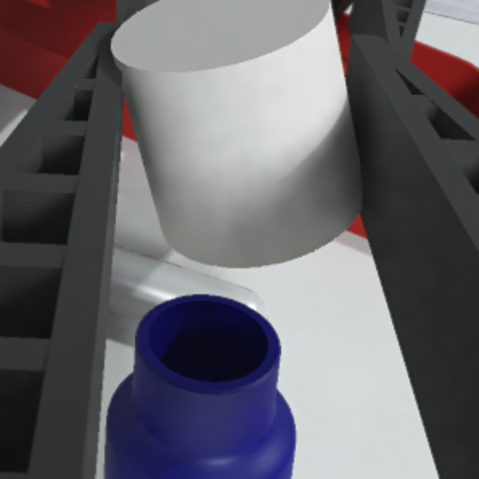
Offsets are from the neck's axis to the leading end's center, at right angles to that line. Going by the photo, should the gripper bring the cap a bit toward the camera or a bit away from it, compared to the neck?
A bit away from the camera, 4.7 mm.
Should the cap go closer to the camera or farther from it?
Farther
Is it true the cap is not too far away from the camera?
Yes
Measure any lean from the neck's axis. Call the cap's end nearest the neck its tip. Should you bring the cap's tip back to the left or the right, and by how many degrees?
The left, 16.2°
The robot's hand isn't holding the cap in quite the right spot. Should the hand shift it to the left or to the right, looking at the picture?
It should shift it to the left.
